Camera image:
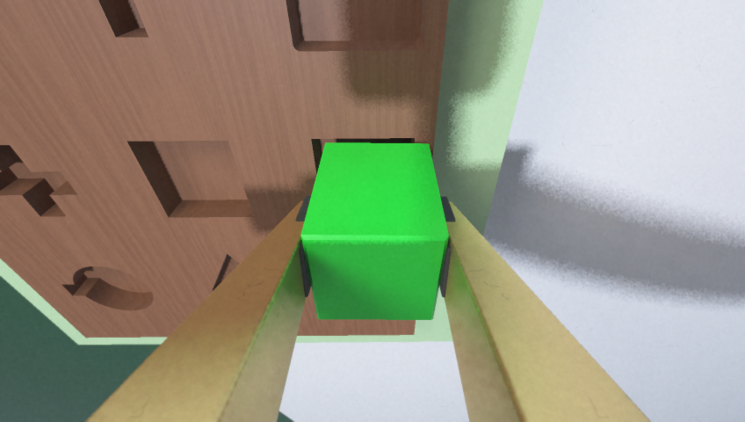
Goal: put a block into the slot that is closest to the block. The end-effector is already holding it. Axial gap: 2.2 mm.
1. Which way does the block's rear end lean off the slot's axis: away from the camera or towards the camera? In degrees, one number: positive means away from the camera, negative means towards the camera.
0
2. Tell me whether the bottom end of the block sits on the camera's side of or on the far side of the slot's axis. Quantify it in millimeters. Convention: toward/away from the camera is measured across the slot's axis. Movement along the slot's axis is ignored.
0 mm
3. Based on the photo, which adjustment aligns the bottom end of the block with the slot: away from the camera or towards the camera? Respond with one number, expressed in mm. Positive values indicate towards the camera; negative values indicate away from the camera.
0
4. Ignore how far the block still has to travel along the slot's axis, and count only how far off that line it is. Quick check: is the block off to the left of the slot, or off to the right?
It's off to the right.
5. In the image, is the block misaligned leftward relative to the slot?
No
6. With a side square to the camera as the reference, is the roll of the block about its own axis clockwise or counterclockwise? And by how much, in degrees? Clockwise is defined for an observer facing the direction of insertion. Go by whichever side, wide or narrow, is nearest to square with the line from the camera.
1 degree counterclockwise
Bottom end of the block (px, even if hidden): (377,184)
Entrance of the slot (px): (364,181)
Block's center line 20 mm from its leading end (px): (376,218)
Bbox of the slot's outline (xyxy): [311, 138, 414, 217]
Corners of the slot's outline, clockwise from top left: (311,138), (414,138), (409,216), (323,217)
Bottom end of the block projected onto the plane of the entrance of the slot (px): (377,180)
